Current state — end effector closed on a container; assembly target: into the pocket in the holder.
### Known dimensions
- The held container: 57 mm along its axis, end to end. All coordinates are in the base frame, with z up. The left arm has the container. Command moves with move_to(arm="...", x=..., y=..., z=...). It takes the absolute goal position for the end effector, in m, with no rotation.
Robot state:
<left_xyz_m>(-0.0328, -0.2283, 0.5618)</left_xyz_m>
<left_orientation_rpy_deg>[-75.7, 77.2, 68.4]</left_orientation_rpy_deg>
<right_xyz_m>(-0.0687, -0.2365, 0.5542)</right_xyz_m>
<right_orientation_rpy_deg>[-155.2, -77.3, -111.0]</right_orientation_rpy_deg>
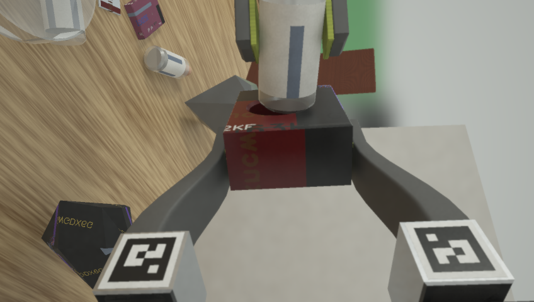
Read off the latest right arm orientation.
[-155.2, -77.3, -111.0]
